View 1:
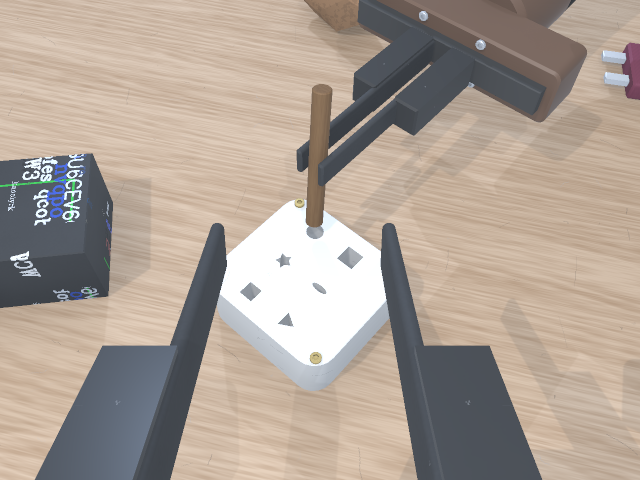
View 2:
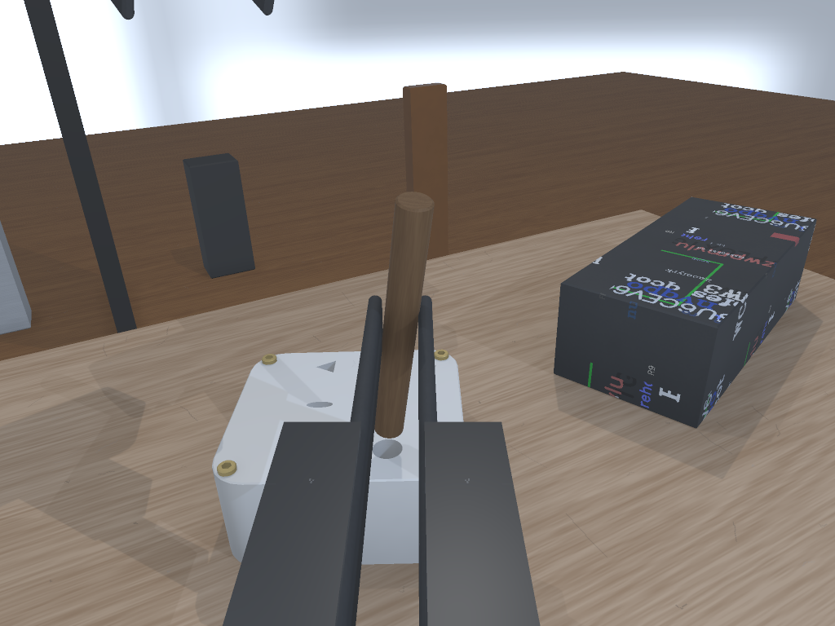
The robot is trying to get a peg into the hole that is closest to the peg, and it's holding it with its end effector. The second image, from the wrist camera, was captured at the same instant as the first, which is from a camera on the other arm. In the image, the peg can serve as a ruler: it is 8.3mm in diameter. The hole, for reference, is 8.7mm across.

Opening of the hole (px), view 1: [315, 231]
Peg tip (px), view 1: [314, 222]
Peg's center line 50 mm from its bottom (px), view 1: [319, 134]
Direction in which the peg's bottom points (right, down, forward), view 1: [-0.05, 0.73, 0.69]
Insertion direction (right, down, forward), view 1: [-0.03, 0.55, 0.84]
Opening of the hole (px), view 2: [387, 448]
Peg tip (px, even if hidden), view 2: [388, 428]
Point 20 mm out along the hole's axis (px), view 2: [383, 390]
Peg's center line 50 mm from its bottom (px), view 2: [405, 284]
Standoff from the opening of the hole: 7.4 mm
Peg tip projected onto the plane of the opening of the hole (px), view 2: [389, 448]
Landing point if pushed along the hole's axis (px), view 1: [313, 230]
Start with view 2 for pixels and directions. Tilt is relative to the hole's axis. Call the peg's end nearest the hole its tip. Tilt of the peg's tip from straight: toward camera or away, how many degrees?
Away, 12°
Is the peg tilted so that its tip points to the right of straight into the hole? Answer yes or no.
no
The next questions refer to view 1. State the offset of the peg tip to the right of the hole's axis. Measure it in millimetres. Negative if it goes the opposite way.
-0.6
